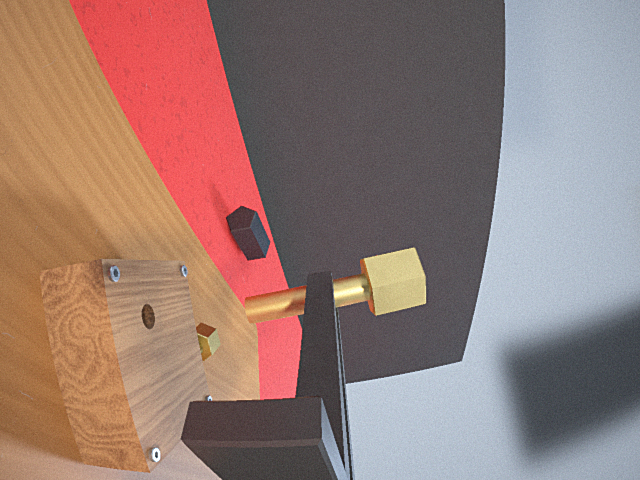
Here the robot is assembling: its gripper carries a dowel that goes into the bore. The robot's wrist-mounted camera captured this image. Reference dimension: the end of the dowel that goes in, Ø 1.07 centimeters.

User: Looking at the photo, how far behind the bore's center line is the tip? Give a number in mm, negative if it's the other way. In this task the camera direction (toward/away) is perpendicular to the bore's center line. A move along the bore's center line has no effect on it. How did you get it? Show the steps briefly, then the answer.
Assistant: Tip at (248, 310), bore at (148, 316)
Gap along the axis ≈ 44.1 mm
Pushed straight in, it lands at (151, 322)
Its miss has a component of 2.7 px away from the viewer
Scale that way ≈ 1.18 px/mm
Offset = 2.7 / 1.18 = 2.3 mm
Answer: 2.3

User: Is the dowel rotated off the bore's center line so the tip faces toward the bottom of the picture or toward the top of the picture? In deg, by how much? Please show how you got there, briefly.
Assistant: Tip at (248, 310)
50 mm back along its center line: (374, 284)
If it were straight, that would be at (376, 290)
The difference has a component of 6.0 px toward the top of the picture
At about 2.61 px/mm, that's 6.0 / 2.61 = 2.3 mm
Its back end leans asin(2.3 / 50) = 3° that way, so its tip points toward the bottom of the picture
Answer: 3° down

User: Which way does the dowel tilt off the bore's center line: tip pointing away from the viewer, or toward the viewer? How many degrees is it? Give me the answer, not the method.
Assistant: 3° toward

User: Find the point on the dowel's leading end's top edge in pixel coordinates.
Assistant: (246, 297)

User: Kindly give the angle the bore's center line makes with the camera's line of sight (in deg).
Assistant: 59

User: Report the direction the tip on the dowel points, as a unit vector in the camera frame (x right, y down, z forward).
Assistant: [-0.98, 0.21, 0.00]
